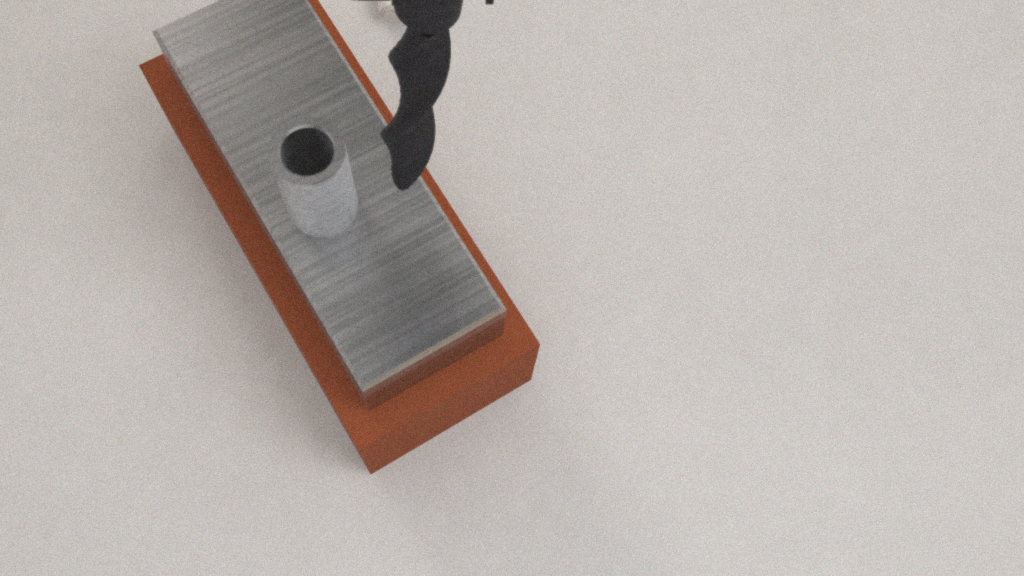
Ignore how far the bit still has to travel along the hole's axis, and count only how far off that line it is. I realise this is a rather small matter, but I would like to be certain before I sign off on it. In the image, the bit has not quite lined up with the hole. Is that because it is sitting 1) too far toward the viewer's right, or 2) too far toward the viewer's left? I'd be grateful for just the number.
1

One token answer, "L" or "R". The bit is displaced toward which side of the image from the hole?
R

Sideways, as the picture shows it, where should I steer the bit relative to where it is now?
Further left

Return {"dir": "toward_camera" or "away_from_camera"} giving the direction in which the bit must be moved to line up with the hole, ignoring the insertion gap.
{"dir": "away_from_camera"}

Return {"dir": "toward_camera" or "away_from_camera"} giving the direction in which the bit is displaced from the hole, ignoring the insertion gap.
{"dir": "toward_camera"}

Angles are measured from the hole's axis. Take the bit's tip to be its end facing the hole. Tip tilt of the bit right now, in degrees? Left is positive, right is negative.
+7°

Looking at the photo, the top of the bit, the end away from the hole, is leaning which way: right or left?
right
